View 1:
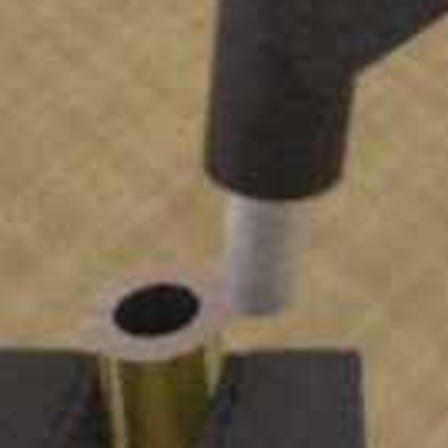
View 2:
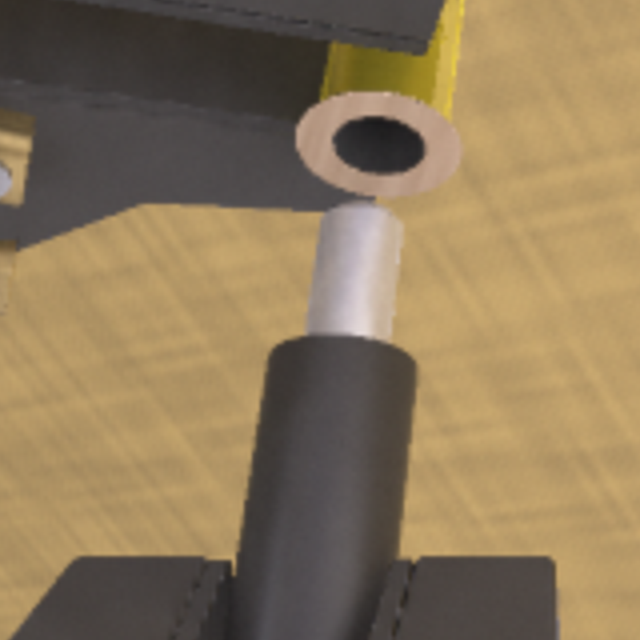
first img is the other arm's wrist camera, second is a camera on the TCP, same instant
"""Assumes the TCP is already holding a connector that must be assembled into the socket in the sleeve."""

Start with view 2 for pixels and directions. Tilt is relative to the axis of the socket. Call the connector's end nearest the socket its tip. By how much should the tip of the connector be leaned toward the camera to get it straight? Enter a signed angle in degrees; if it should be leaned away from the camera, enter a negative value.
-9°

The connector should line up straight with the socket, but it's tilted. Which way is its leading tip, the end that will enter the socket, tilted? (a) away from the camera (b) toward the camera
b

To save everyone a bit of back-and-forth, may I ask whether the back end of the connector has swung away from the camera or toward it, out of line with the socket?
Away

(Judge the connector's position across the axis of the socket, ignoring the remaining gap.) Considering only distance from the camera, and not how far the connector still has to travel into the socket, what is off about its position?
It is too far from the camera

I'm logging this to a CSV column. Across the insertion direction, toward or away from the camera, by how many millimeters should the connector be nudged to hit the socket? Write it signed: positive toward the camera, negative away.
7.0
